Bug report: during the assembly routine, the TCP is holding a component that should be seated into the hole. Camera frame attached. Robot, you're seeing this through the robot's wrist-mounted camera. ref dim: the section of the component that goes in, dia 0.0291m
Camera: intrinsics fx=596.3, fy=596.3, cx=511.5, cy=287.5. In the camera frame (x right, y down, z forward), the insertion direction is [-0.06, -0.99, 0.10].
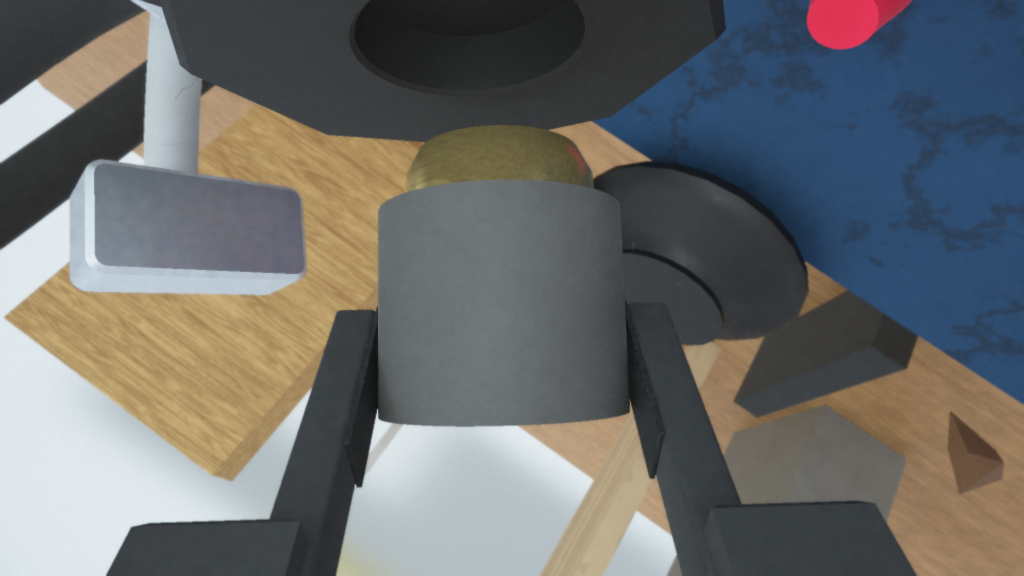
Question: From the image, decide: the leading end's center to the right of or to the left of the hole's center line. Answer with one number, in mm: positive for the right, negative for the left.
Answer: +2.9
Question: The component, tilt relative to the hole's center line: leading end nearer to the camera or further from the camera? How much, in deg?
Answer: Further, 1°
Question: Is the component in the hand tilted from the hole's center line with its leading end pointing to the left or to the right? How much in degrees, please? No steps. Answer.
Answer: Right, 2°
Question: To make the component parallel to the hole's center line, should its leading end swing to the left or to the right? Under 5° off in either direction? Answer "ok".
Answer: ok
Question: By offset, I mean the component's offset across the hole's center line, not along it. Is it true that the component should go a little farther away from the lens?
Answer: No
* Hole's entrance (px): (471, 46)
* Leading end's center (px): (498, 155)
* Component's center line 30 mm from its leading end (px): (503, 348)
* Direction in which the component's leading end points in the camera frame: [-0.03, -0.99, 0.12]
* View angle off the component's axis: 71°
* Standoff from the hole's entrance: 9.2 mm
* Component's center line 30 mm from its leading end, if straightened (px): (509, 348)
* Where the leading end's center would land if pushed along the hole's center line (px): (494, 99)
